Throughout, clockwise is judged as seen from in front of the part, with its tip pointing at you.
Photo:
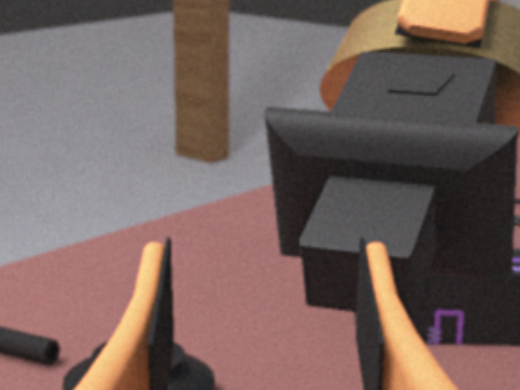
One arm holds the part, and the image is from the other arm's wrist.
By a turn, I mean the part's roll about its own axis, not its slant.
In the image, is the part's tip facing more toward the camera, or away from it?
Toward
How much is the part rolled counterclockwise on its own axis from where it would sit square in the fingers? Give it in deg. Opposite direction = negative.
9.1
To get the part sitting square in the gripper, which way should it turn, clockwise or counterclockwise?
Clockwise
